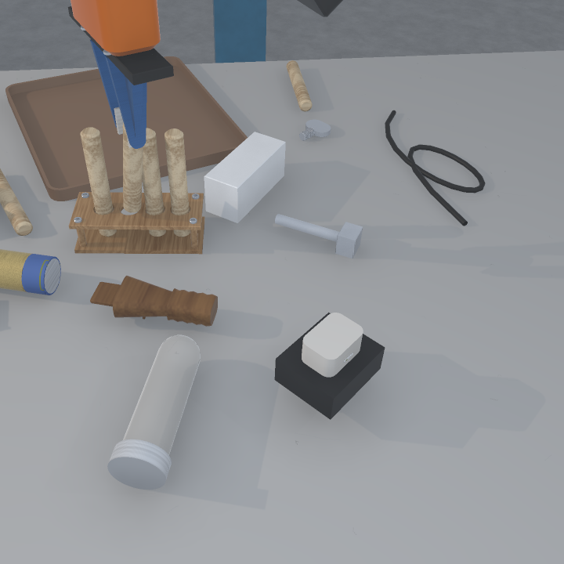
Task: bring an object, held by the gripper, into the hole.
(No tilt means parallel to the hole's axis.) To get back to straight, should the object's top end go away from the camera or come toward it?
Away

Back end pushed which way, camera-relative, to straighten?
Away from the camera.

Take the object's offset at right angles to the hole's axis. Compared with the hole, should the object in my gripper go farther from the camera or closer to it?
It should go farther from the camera.

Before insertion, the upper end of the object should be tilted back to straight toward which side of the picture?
Left

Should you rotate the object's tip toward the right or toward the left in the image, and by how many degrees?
Toward the right, 5°

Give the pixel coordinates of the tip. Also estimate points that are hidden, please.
[132, 206]

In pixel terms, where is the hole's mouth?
[129, 208]

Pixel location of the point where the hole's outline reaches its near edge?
[130, 214]

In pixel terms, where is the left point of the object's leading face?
[125, 207]

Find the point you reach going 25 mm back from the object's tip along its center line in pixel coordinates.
[132, 185]

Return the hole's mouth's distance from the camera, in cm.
49.2 cm

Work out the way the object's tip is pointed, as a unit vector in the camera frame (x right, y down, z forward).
[-0.21, 0.49, 0.85]

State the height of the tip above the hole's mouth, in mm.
5

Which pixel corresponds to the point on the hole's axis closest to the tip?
[128, 202]

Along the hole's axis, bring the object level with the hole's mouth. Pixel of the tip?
[133, 212]

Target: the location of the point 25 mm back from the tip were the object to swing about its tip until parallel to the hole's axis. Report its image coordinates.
[127, 177]
